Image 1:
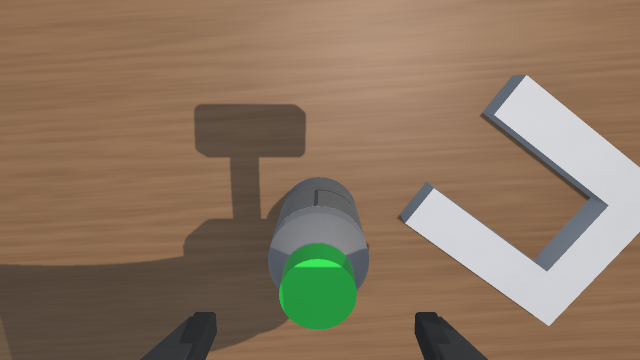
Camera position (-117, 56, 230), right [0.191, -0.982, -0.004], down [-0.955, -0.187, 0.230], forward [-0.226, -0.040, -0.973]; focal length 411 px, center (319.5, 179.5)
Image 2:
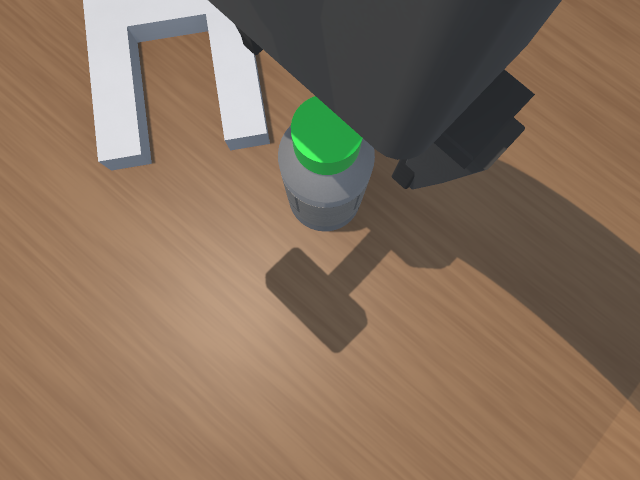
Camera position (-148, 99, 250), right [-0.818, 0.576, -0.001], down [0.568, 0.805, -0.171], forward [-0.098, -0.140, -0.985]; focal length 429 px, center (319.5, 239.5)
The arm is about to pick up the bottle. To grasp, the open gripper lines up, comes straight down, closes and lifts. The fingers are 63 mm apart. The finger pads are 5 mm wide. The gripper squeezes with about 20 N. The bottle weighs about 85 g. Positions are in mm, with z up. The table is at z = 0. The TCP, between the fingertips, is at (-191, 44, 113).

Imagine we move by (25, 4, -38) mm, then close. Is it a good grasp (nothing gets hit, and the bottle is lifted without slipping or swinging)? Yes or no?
No
